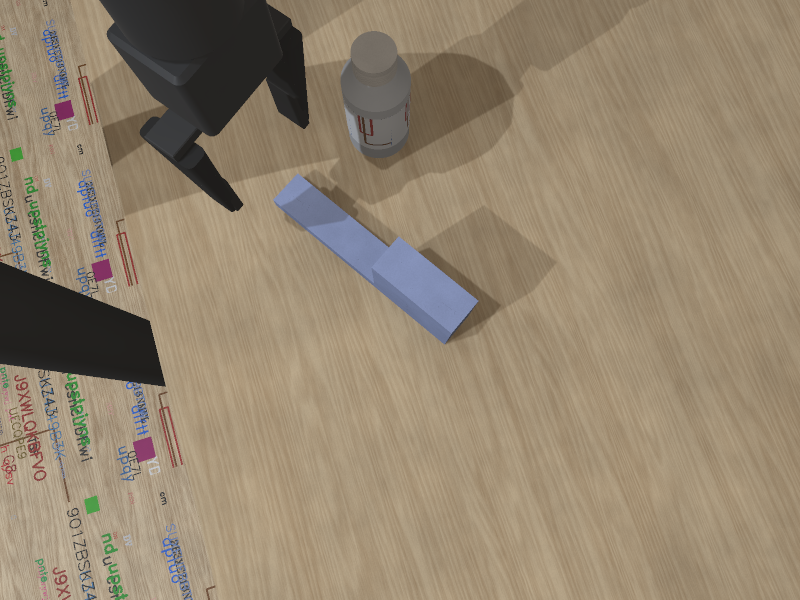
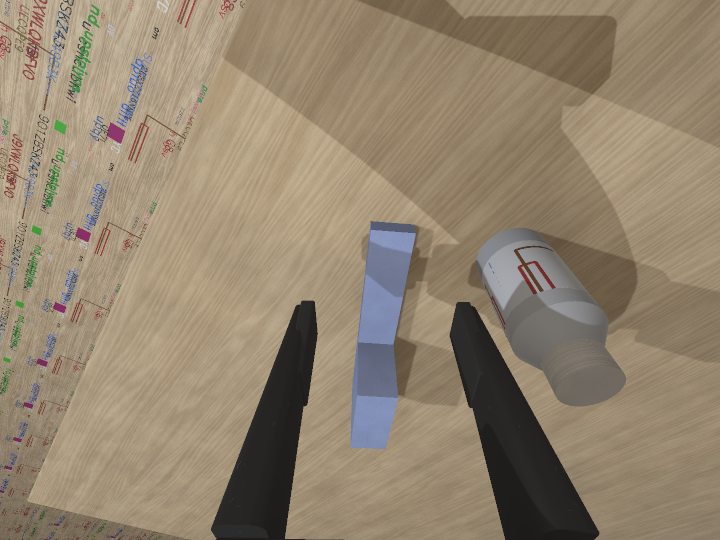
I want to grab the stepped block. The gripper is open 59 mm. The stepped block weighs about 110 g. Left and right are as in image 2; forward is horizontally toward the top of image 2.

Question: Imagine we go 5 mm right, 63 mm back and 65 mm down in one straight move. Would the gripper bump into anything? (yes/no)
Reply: no
